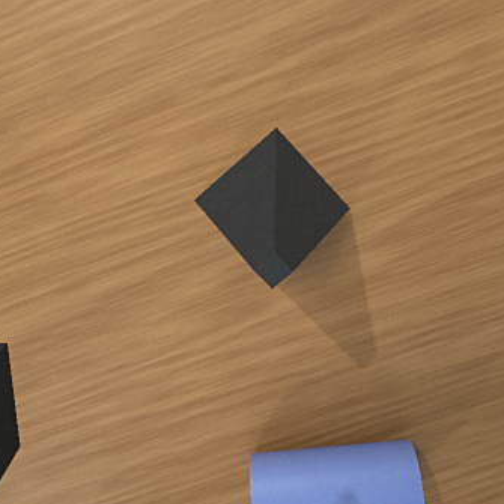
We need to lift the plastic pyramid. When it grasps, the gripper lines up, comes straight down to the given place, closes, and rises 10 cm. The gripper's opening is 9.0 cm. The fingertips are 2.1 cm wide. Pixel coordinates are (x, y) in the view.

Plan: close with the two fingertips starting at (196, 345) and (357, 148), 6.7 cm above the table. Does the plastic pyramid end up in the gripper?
Yes
